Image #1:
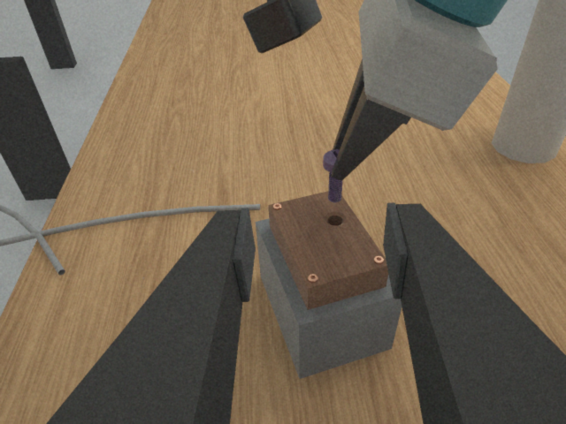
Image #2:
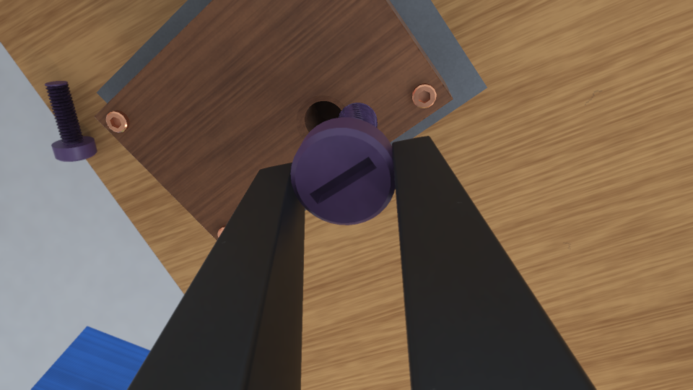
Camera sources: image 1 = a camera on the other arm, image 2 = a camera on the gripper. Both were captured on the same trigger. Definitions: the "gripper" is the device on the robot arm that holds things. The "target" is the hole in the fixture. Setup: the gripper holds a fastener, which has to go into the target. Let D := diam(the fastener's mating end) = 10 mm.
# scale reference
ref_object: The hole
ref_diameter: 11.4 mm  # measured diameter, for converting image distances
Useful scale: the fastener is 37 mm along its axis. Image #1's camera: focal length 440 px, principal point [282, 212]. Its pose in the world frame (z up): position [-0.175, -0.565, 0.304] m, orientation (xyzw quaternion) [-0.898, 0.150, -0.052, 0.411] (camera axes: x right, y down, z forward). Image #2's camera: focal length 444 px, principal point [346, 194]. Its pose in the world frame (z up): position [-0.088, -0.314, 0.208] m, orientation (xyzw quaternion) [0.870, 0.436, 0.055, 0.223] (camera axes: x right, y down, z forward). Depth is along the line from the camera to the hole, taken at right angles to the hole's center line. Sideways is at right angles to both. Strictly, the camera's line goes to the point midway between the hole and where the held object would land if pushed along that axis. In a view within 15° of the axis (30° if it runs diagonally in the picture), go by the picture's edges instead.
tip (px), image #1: [334, 198]
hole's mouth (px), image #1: [335, 218]
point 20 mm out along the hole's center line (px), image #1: [336, 197]
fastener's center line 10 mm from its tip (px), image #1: [335, 187]
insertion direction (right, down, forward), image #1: [0.03, 0.75, 0.66]
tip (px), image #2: [358, 121]
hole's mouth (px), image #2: [323, 123]
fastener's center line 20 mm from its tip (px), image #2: [351, 148]
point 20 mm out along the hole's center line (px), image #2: [311, 147]
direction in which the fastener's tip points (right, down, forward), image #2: [0.10, -0.44, 0.89]
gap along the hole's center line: 1.0 cm
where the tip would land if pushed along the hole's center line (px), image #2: [360, 110]
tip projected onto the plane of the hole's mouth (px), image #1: [334, 208]
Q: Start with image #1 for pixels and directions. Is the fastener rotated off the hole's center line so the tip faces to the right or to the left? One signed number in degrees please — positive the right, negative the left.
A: 0
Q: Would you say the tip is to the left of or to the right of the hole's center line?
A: left
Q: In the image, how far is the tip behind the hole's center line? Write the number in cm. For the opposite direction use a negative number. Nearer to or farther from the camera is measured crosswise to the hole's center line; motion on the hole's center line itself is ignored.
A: 1.1
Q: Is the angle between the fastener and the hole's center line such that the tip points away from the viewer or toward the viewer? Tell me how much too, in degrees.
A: 0 degrees
